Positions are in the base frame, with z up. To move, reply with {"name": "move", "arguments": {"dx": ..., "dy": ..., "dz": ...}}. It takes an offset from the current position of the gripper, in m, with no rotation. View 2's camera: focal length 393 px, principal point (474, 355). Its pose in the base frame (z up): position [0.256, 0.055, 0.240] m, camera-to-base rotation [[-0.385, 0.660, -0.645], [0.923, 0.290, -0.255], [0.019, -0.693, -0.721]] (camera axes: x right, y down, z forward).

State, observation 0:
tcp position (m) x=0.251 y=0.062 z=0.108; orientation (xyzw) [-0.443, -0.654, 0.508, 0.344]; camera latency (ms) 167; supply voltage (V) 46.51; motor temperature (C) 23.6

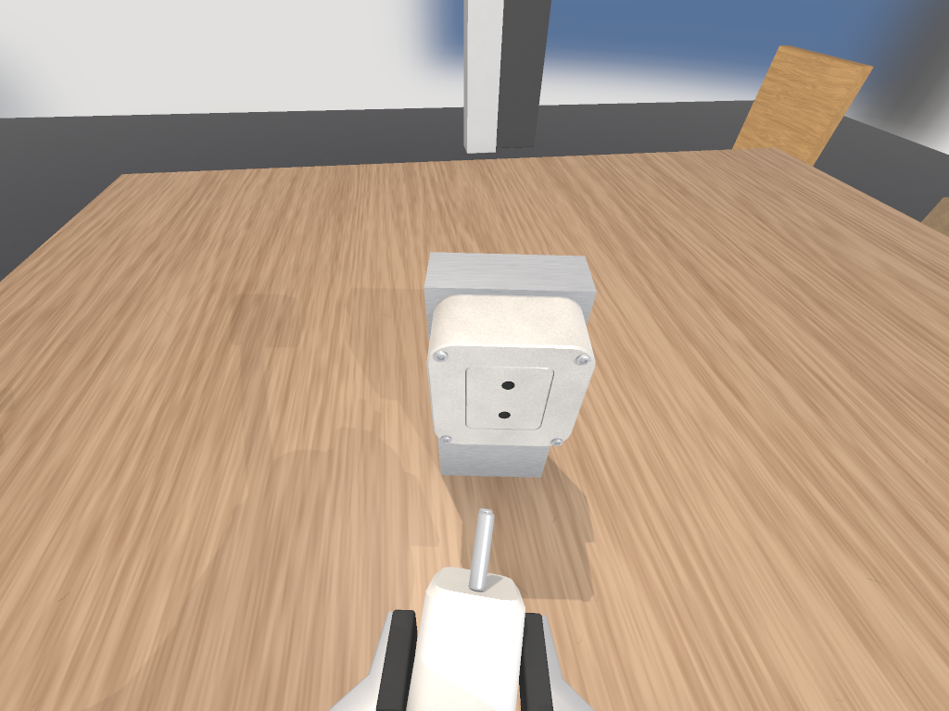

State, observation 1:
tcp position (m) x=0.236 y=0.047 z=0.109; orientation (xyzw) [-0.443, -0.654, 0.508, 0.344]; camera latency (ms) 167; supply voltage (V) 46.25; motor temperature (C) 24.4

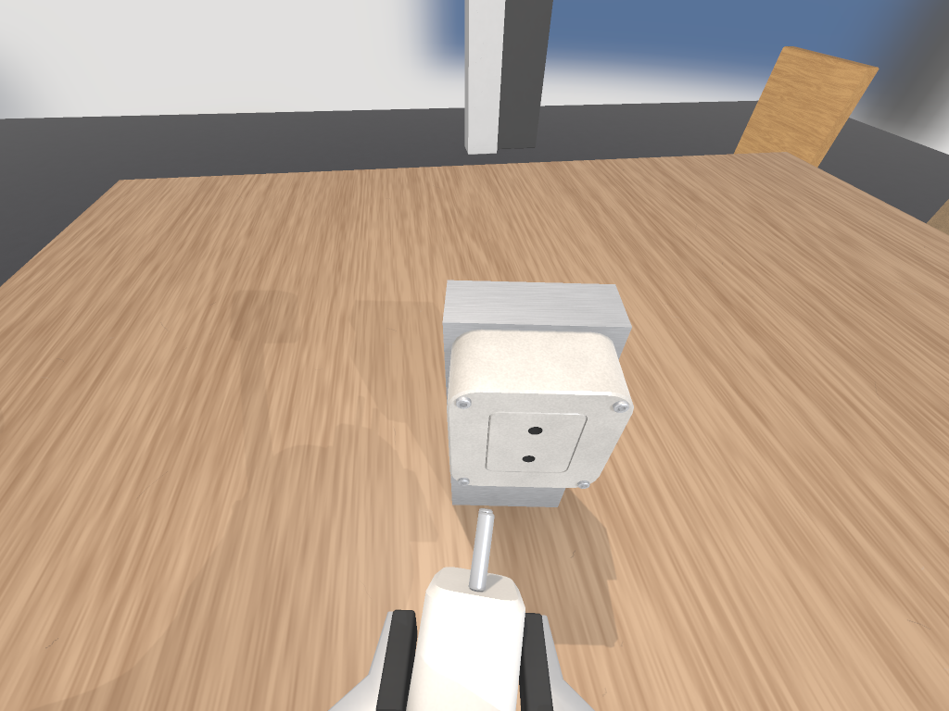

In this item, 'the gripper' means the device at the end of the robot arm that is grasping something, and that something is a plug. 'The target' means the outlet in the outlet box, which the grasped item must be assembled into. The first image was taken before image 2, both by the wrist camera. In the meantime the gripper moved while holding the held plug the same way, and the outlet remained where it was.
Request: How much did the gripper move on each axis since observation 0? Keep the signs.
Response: x=-0.015 y=-0.015 z=0.001
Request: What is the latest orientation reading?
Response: [-0.443, -0.654, 0.508, 0.344]
